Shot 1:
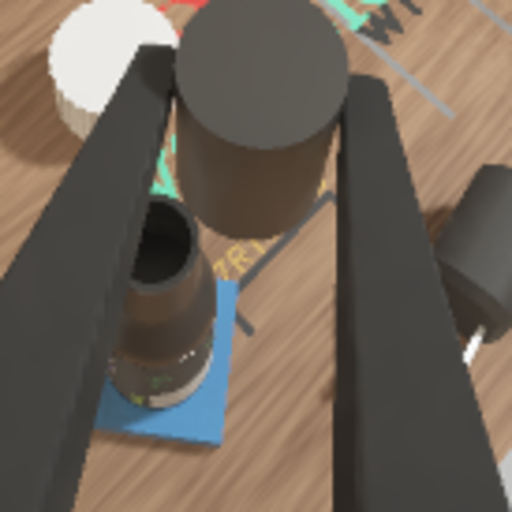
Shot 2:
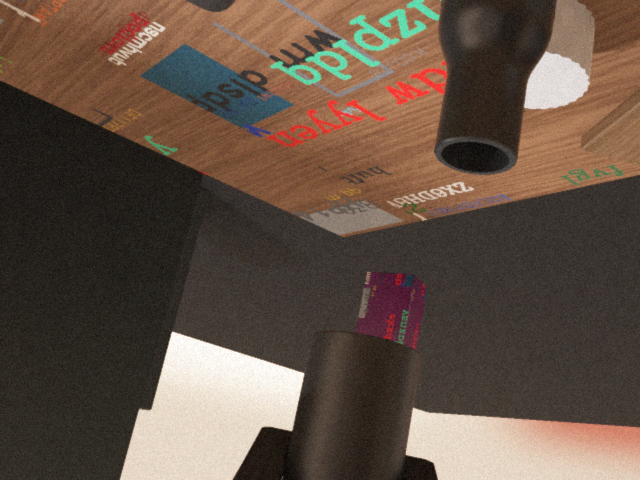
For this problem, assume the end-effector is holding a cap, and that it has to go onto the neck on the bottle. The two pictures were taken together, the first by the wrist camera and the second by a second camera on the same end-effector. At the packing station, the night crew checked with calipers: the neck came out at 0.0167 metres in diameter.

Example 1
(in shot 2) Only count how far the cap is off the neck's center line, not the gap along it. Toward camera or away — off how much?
2 mm toward the camera.
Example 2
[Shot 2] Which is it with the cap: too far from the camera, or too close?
Too close to the camera, 2 mm.
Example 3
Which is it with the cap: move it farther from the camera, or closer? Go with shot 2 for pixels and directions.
Move it farther from the camera, 2 mm.
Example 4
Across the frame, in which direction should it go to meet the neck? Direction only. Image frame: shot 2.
right
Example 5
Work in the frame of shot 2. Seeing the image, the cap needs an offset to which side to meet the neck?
The right
